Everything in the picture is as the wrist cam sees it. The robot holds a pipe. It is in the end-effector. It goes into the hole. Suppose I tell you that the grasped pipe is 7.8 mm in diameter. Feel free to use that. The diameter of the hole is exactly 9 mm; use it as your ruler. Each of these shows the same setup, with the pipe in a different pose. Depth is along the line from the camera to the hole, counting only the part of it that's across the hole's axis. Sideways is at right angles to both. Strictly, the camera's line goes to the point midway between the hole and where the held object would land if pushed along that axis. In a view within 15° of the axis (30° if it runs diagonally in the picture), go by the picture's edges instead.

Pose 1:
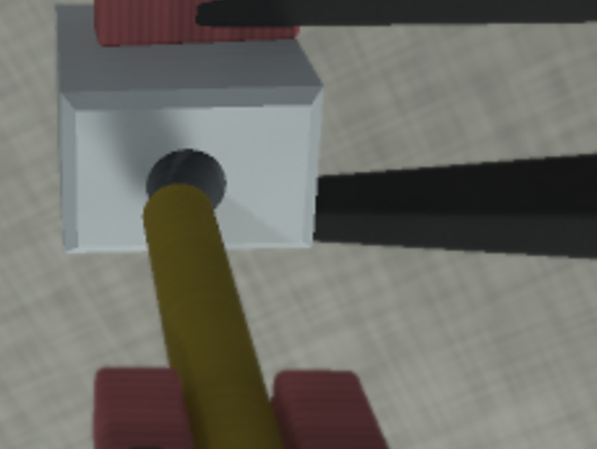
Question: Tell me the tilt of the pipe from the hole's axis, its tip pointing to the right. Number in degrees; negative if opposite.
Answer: 0
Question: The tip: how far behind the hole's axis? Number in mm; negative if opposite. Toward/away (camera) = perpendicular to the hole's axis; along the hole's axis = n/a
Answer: 1.2
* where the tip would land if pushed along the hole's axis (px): (174, 198)
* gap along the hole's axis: 4.3 mm

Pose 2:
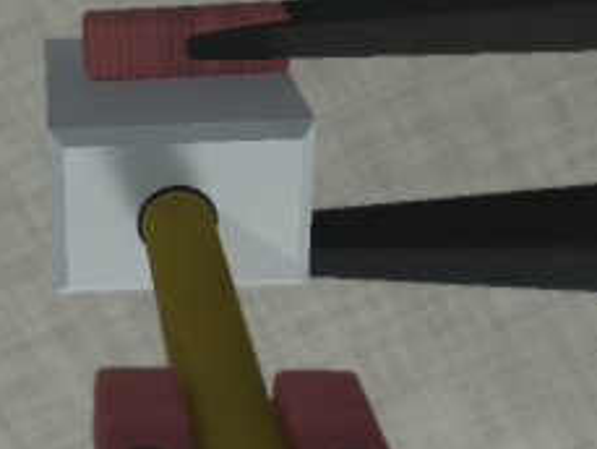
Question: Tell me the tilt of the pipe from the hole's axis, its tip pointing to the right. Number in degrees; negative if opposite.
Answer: 0
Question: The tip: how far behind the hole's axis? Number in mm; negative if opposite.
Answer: 0.0
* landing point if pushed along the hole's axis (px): (177, 222)
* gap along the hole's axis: 0.1 mm

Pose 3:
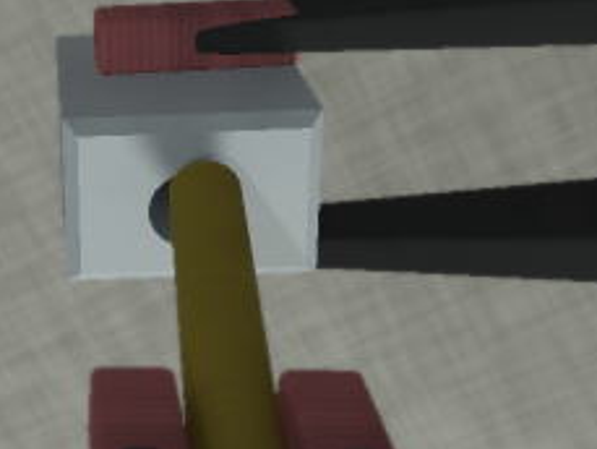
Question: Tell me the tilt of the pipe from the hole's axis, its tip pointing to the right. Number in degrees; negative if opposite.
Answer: 6
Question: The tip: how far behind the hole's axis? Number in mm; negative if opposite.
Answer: -3.5
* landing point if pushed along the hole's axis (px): (200, 177)
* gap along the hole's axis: 4.0 mm

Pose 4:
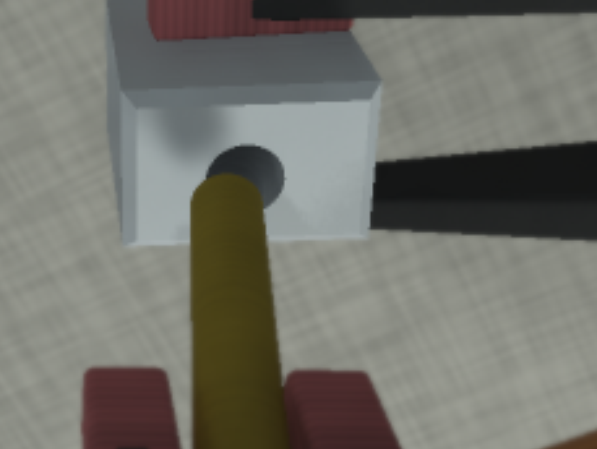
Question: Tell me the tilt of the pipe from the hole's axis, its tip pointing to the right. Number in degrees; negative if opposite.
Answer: 6
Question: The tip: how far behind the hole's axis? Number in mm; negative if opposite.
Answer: -1.2
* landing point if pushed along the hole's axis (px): (218, 178)
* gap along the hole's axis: 6.3 mm

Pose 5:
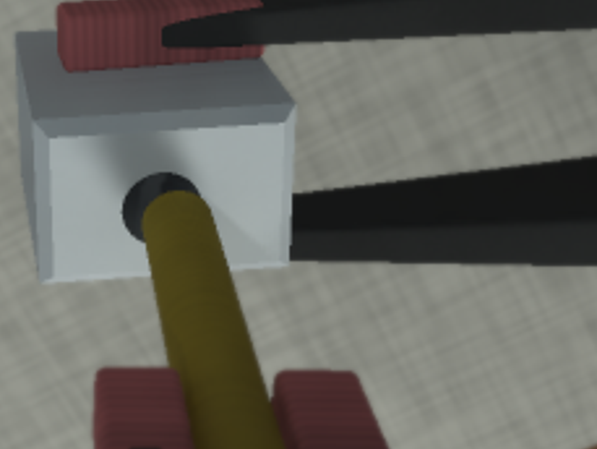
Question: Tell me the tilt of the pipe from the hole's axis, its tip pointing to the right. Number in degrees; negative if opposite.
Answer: 4
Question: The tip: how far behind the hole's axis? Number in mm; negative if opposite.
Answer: 1.4
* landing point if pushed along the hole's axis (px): (175, 216)
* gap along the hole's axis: 1.5 mm

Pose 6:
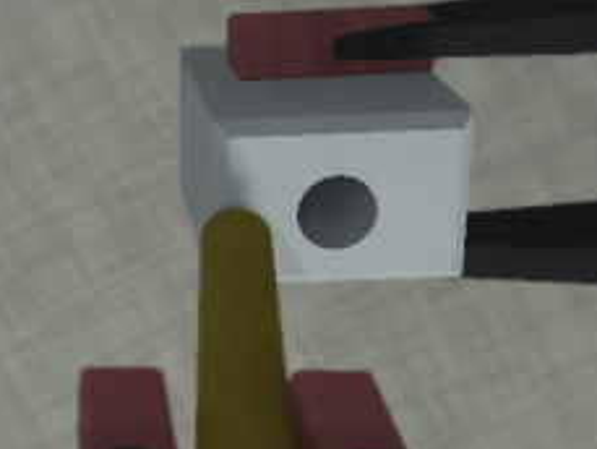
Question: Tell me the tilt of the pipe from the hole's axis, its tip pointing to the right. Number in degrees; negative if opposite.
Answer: 7
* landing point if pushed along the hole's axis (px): (231, 227)
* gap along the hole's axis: 3.5 mm
